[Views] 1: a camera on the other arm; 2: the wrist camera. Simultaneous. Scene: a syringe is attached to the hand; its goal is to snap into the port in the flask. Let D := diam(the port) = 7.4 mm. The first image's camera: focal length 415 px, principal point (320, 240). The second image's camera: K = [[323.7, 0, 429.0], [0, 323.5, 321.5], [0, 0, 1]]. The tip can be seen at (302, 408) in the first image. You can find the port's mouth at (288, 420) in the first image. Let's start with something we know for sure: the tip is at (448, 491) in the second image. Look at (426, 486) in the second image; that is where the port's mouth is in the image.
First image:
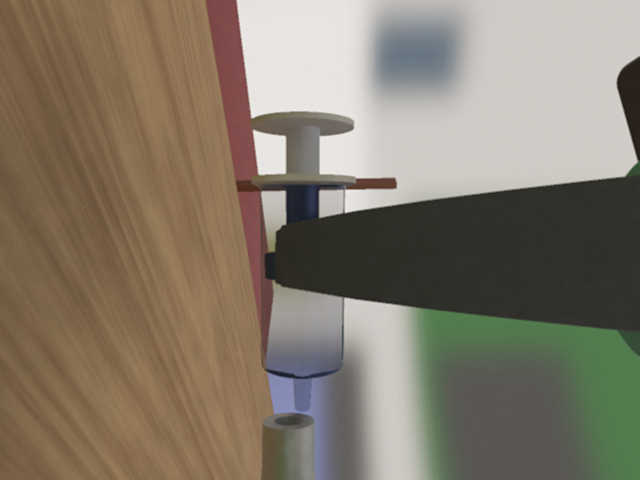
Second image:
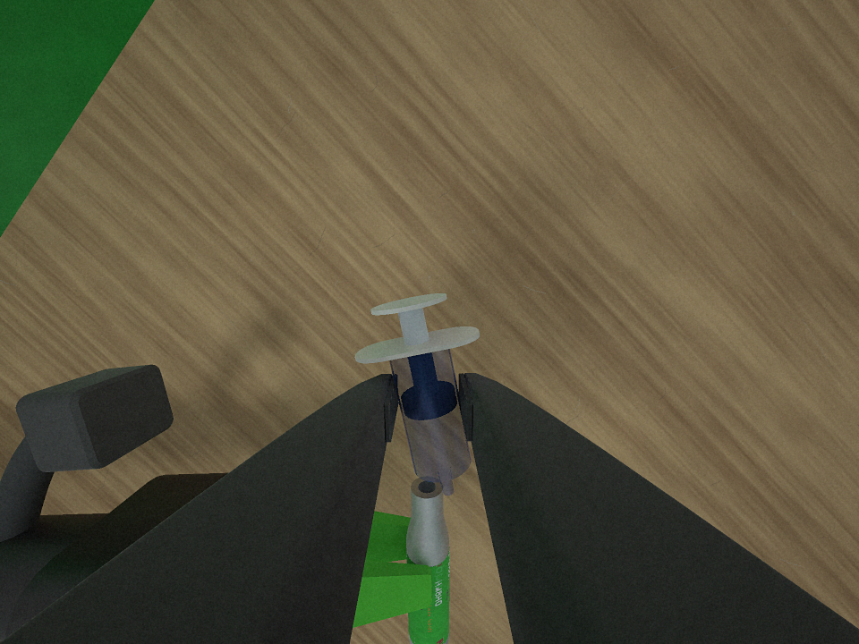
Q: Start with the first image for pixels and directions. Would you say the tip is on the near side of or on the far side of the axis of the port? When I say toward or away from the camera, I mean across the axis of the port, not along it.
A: Far side
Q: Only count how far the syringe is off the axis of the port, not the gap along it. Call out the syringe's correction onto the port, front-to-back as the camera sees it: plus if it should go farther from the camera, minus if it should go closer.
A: -9 mm
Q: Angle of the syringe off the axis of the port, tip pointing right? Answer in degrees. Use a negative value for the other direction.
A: 0
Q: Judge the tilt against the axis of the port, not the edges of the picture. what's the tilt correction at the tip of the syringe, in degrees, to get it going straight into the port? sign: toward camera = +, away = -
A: +11°
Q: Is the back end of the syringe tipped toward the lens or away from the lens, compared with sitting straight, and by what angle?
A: Toward the lens, 11°
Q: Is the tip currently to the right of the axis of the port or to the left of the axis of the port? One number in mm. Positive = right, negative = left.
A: +4
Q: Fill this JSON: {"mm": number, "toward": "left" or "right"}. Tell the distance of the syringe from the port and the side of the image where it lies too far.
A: {"mm": 4, "toward": "right"}
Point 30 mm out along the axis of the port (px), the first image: (289, 303)
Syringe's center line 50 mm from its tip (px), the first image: (302, 229)
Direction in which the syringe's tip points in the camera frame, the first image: [0.00, 1.00, 0.08]
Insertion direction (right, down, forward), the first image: [0.00, 0.99, -0.10]
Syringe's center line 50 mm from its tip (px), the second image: (424, 375)
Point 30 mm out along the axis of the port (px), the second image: (426, 419)
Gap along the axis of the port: 1 mm
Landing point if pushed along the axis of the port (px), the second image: (448, 493)
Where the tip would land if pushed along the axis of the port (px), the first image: (302, 410)
